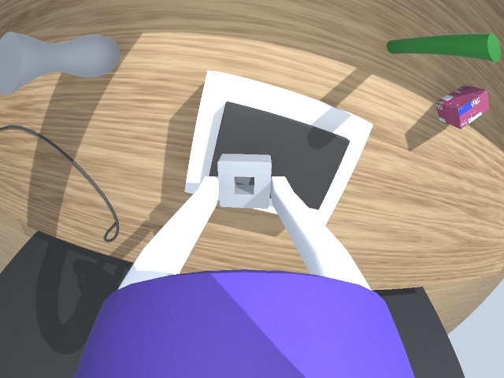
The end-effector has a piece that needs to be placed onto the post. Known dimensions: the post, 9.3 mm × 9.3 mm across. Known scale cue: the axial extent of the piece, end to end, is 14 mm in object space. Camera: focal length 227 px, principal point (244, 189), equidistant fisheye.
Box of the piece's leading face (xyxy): [221, 153, 270, 198]
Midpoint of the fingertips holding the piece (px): (244, 183)
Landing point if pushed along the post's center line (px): (245, 176)
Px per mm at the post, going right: 1.5
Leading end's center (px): (245, 176)
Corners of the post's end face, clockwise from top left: (238, 170), (251, 173), (248, 185), (235, 181)
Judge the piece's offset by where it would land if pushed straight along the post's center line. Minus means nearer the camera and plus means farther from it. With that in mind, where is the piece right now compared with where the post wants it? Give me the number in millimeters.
-1 mm
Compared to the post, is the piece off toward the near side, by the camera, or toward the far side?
Toward the near side, 1 mm.
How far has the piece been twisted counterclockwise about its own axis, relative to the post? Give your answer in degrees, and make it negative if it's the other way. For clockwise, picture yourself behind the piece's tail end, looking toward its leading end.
+15
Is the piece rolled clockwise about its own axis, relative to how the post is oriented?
No
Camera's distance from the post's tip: 15.5 cm
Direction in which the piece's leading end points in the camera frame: [0.07, -0.47, 0.88]
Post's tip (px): (243, 177)
